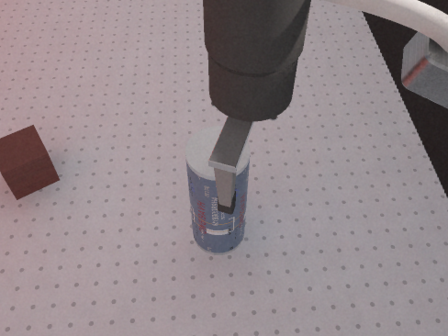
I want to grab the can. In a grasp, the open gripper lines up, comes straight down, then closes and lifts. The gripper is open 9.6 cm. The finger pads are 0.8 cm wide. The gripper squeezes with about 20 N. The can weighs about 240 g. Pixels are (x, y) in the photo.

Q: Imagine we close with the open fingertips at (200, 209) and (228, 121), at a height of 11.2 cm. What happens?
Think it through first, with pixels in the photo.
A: Way in: clear.
The fingers overlap it by 2.2 cm from their tips.
Width at the pads: 5.2 cm
Once gripped, the pads press on it head-on.
Weight: about 240 g
Center of mass: (218, 195), 0.3 cm horizontally from the middle of where it's gripped
The pads can hold that.
Answer: It's held firmly, and lifts cleanly.
